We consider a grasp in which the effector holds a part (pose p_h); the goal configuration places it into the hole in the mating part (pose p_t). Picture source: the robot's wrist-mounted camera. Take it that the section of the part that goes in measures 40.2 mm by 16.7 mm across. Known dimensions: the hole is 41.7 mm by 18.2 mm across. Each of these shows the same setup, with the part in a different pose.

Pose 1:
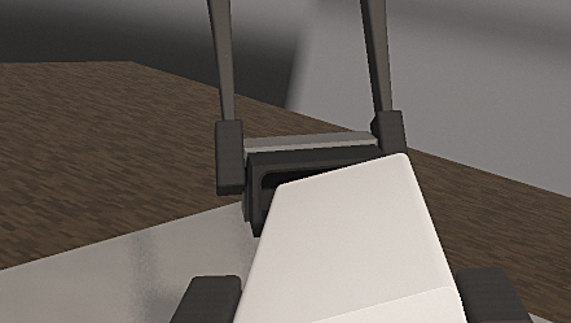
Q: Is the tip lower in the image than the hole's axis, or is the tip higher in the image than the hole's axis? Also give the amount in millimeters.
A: higher, 11.2 mm
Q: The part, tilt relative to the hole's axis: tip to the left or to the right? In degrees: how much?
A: right, 11 degrees
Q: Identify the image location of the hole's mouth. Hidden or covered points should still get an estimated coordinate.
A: [322, 196]
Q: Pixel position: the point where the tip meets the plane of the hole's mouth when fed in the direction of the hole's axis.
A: [323, 163]

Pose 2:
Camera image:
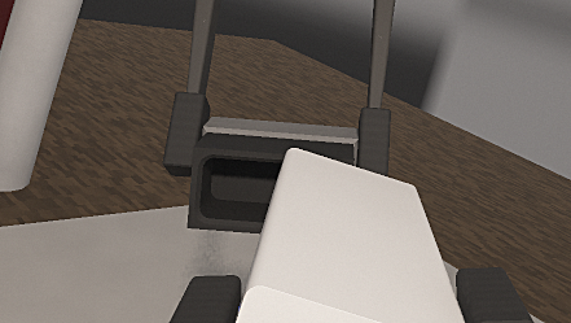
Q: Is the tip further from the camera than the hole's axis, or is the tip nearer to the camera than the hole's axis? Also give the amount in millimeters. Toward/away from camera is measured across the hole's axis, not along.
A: nearer, 4.9 mm
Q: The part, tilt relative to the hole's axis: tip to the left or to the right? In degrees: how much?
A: left, 1 degree
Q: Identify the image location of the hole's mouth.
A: [270, 194]
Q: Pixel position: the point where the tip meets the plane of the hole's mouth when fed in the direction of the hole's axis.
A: [345, 189]

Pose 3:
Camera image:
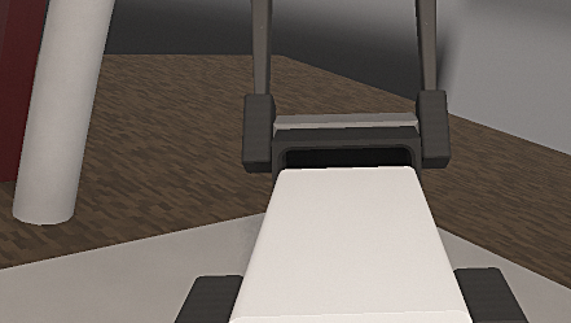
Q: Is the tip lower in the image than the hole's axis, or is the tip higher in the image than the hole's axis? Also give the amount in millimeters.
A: 0.0 mm
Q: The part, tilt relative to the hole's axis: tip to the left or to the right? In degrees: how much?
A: 0 degrees
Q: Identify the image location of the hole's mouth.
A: [347, 177]
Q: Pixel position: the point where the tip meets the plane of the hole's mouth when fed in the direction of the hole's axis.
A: [347, 177]

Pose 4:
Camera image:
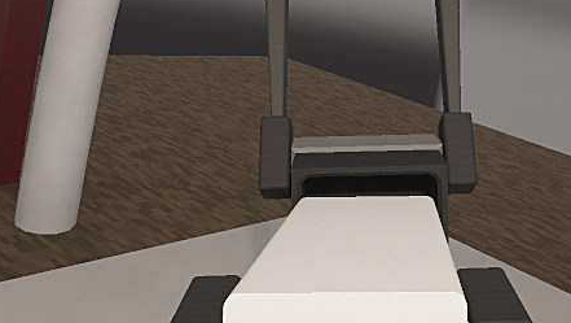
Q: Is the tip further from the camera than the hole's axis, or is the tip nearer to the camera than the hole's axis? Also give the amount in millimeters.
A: further, 2.6 mm
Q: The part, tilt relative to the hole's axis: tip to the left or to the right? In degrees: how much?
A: right, 3 degrees
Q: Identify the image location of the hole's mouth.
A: [370, 206]
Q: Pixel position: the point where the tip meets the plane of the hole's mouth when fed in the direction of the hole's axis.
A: [365, 215]

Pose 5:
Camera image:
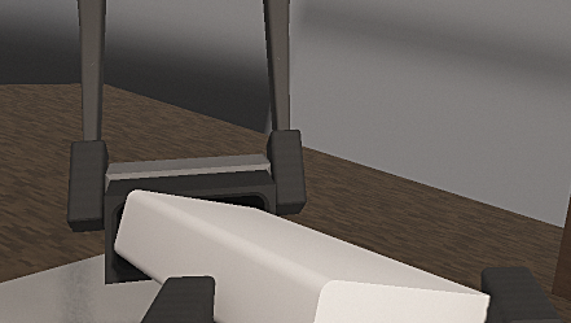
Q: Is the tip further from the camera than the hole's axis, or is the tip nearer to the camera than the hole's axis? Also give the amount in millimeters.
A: nearer, 3.5 mm
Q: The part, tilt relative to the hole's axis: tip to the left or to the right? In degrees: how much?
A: left, 21 degrees
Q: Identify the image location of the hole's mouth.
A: [192, 233]
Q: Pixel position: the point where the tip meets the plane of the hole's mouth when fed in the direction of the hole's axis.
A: [190, 221]

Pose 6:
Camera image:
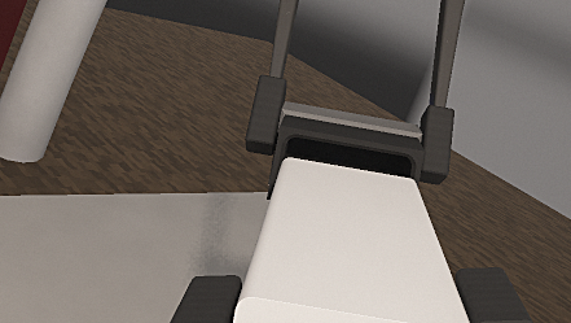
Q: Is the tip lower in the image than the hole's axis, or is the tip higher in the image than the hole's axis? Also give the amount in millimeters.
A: higher, 0.2 mm
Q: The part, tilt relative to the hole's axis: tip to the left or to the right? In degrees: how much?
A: 0 degrees
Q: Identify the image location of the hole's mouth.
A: [345, 175]
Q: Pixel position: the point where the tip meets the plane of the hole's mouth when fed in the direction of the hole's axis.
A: [345, 174]

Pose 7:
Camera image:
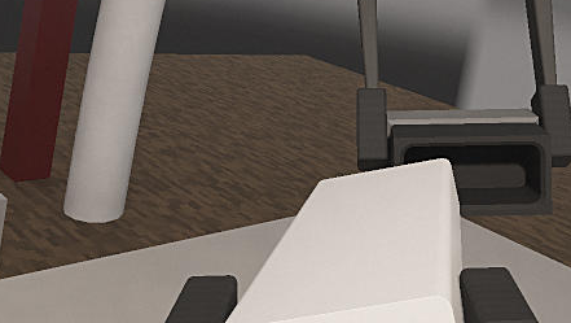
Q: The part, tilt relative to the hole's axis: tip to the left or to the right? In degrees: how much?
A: right, 6 degrees
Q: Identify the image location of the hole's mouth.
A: [473, 176]
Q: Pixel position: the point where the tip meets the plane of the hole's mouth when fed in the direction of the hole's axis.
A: [386, 188]

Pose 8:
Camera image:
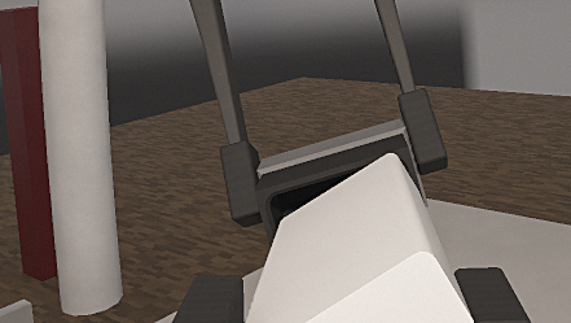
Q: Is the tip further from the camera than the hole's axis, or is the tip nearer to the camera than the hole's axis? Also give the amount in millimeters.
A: nearer, 0.5 mm
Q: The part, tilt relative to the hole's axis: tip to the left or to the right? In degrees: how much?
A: 0 degrees
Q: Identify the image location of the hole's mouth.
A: [342, 208]
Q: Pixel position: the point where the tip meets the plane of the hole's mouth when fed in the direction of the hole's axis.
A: [350, 206]
